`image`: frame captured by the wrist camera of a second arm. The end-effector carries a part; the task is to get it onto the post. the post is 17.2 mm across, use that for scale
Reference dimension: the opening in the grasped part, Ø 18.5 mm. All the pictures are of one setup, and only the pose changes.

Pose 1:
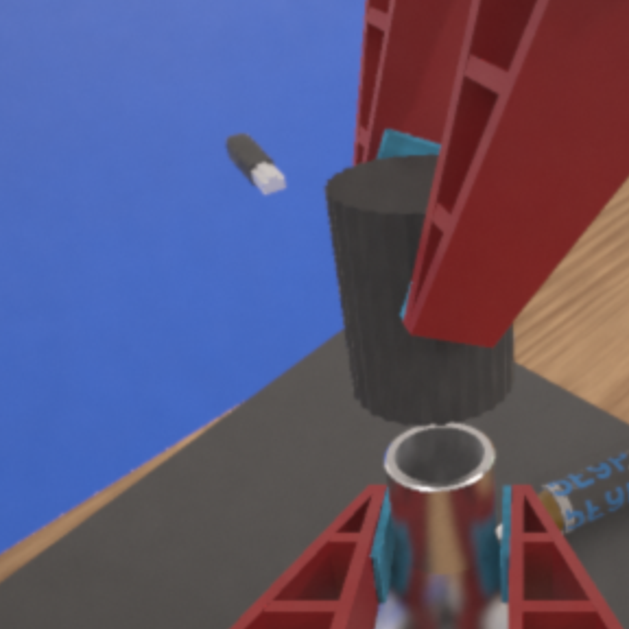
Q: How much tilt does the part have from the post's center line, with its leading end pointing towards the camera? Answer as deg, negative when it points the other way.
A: 0
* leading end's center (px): (434, 379)
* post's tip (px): (439, 453)
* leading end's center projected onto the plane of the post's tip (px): (439, 453)
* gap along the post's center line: 13.6 mm

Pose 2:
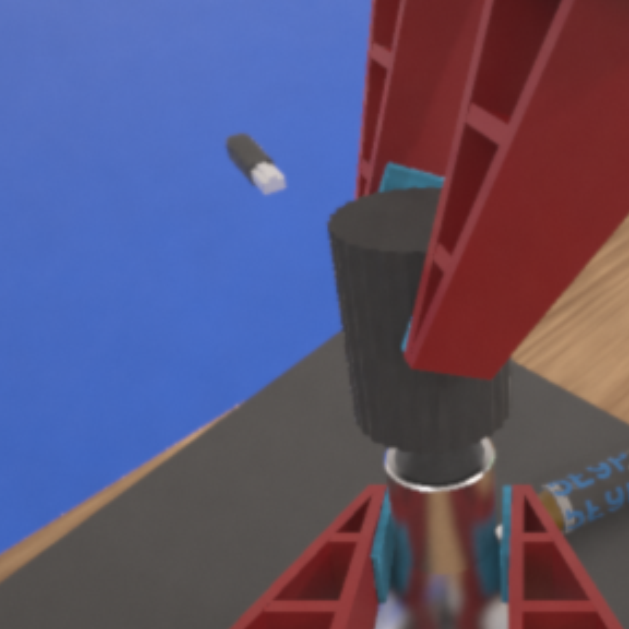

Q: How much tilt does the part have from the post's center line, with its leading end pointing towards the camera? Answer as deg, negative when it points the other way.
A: 0
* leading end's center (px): (433, 405)
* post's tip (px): (439, 453)
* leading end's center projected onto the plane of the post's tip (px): (437, 452)
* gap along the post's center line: 8.9 mm

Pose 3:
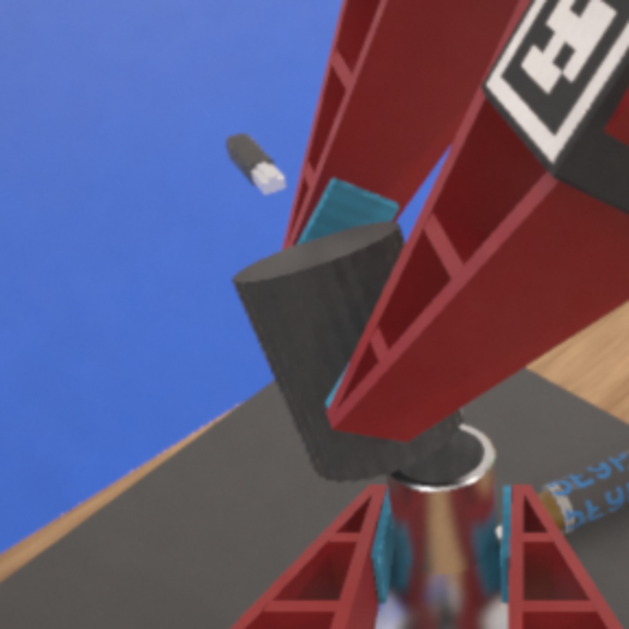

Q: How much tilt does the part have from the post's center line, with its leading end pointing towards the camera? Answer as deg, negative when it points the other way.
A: 12
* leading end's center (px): (389, 438)
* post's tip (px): (439, 453)
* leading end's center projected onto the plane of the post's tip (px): (392, 462)
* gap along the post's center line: 4.7 mm

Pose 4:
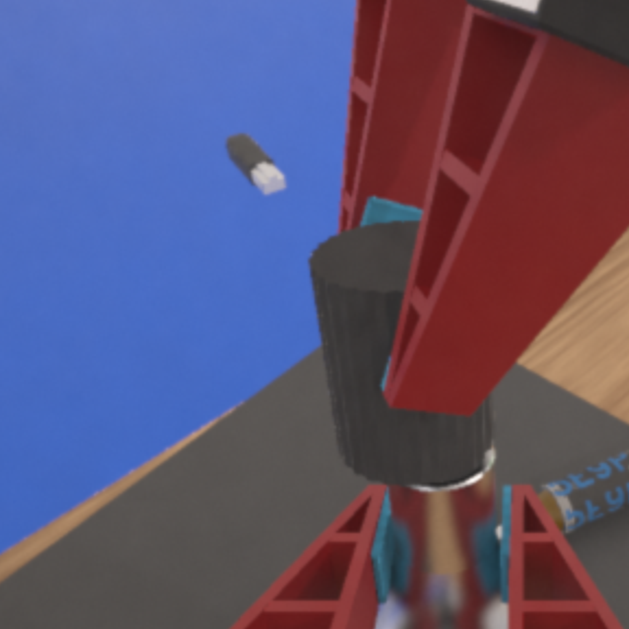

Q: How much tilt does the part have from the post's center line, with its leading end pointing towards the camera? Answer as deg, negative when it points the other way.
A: 0
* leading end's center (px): (416, 436)
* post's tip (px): (439, 453)
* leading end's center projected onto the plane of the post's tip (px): (419, 459)
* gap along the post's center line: 4.5 mm

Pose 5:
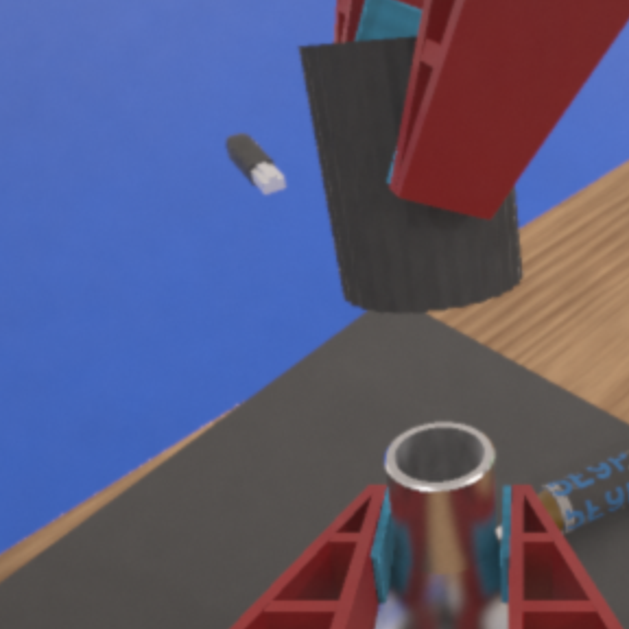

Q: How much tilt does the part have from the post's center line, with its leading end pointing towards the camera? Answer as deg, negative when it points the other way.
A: 9
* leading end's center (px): (433, 283)
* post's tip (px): (439, 453)
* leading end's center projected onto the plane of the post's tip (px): (446, 467)
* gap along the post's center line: 30.8 mm

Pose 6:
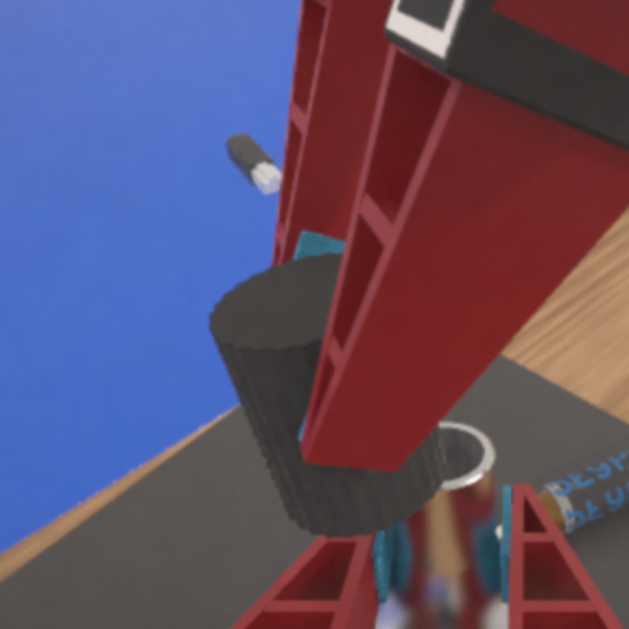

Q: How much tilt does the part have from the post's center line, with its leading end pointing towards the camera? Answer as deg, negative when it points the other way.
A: -1
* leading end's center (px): (365, 477)
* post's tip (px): (439, 453)
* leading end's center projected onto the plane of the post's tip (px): (368, 495)
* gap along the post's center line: 3.4 mm
